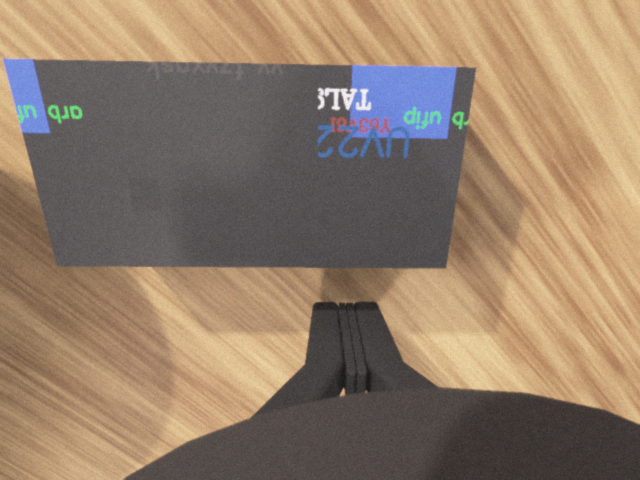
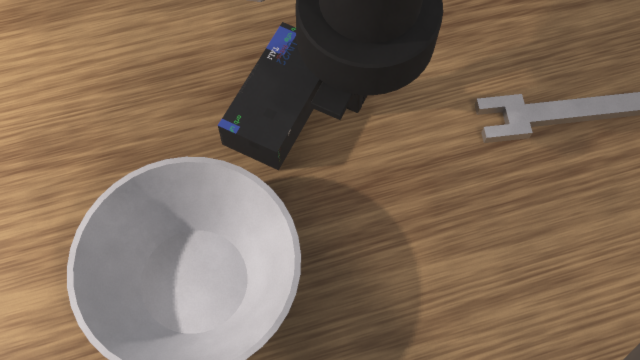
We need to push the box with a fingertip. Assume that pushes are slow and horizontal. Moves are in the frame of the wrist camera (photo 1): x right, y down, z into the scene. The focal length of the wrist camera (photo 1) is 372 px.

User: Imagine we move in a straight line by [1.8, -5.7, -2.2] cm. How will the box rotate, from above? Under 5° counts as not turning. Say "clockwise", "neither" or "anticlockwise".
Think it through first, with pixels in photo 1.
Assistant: The push goes from [345, 315] to [426, 99].
In photo 1, it goes mostly up.
The center of mass is at [257, 164]. Projected to the push's height, it's at [261, 160].
The push's line passes right of the center of mass.
Pushing up, right of the center of mass, turns it counterclockwise.
Answer: anticlockwise
